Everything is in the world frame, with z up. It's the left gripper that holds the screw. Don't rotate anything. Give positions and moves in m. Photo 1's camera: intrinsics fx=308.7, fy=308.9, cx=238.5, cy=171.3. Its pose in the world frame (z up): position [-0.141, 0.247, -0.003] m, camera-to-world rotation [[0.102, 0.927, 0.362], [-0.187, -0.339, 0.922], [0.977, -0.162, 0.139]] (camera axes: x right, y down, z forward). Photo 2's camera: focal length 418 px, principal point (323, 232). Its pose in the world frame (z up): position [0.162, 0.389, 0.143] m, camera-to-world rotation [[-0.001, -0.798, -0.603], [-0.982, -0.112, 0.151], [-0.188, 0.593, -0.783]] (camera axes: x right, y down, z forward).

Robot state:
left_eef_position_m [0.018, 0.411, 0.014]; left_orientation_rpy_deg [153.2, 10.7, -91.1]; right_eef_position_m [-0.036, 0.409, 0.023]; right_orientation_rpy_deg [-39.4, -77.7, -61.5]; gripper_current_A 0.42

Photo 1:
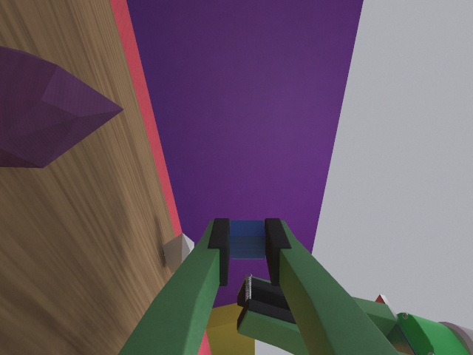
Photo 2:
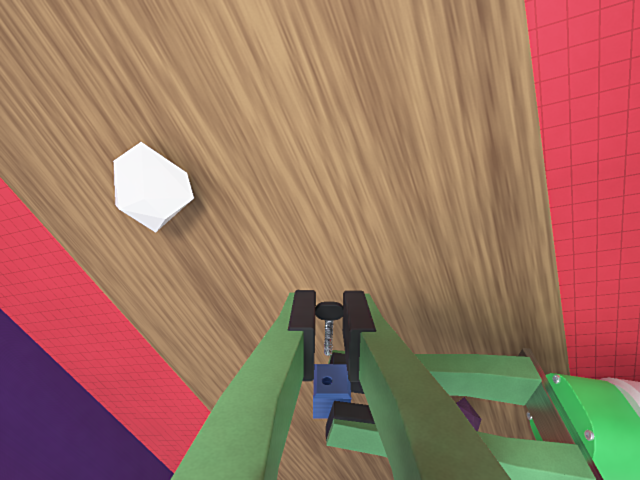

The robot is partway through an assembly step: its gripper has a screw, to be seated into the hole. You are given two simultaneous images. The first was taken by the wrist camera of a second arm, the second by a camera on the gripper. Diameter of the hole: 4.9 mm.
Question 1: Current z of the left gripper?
0.014
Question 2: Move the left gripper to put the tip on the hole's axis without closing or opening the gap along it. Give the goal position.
[0.018, 0.411, 0.014]
